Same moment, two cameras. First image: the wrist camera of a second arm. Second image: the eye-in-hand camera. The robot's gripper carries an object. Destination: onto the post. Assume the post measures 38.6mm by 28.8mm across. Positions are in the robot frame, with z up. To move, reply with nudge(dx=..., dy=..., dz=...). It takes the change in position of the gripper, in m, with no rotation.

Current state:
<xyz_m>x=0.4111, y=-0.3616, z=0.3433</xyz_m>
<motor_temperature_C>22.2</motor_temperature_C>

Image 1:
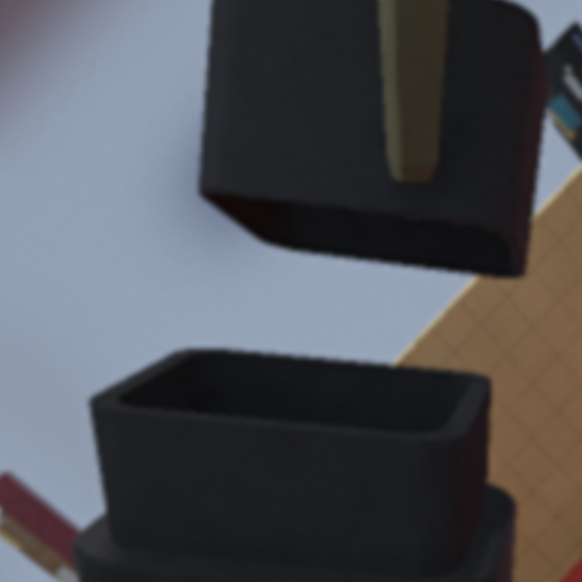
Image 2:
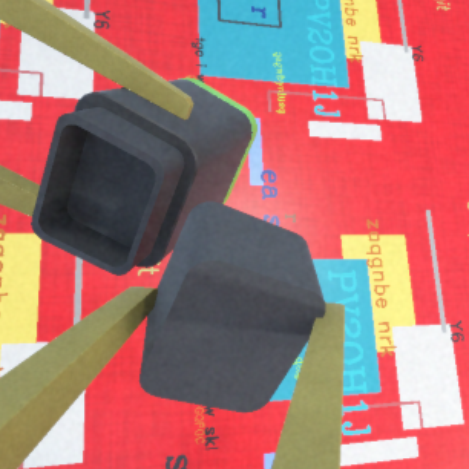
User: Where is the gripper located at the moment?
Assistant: x=0.4111, y=-0.3616, z=0.3433
